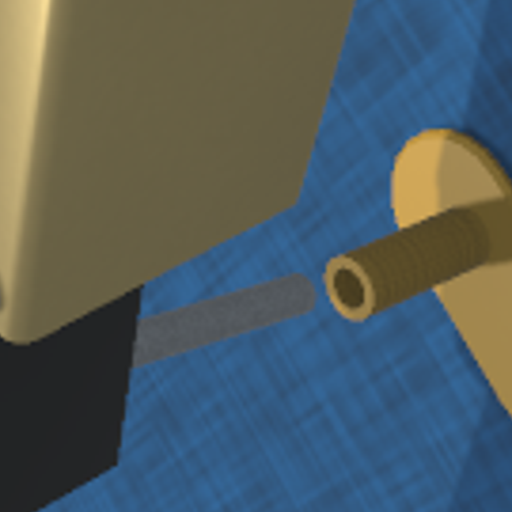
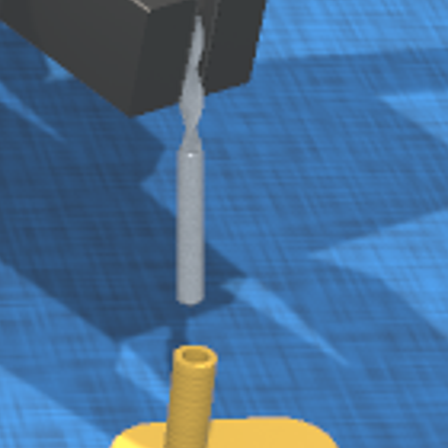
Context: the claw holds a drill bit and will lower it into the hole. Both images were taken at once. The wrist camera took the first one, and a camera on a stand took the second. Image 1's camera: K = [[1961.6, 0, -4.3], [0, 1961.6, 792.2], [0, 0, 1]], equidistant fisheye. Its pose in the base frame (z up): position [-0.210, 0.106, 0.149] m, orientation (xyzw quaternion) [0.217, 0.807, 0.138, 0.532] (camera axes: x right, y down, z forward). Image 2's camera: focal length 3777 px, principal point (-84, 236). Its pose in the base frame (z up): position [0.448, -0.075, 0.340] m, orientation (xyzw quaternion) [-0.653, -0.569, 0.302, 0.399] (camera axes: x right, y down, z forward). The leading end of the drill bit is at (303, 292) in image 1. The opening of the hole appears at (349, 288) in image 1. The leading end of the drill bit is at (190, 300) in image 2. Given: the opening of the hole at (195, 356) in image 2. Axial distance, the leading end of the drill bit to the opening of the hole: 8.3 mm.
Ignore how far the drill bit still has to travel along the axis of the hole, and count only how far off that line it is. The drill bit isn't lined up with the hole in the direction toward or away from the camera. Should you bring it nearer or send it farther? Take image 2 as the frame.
Nearer
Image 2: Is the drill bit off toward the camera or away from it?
away
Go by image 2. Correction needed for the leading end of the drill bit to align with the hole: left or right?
Right
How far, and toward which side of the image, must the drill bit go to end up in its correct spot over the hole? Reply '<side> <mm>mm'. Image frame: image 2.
right 1.9mm
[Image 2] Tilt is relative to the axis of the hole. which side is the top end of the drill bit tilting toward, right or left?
left
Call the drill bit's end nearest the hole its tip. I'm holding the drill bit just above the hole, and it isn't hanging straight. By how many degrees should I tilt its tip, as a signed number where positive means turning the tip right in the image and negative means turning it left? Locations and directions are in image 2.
-6°
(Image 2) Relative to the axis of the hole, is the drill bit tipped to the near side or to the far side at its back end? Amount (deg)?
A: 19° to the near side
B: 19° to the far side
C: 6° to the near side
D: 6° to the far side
D
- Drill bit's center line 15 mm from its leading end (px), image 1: (194, 326)
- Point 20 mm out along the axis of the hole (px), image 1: (203, 354)
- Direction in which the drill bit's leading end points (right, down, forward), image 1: [0.78, -0.37, 0.51]
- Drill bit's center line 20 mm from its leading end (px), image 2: (190, 186)
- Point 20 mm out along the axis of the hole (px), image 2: (207, 249)
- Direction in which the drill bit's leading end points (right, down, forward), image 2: [0.03, 0.92, 0.40]
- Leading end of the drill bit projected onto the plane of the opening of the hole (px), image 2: (185, 344)
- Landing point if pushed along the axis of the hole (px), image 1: (362, 266)
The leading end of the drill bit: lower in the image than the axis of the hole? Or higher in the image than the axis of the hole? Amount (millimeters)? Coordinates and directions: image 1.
1.5 mm higher
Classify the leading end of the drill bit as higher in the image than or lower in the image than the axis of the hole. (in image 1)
Higher
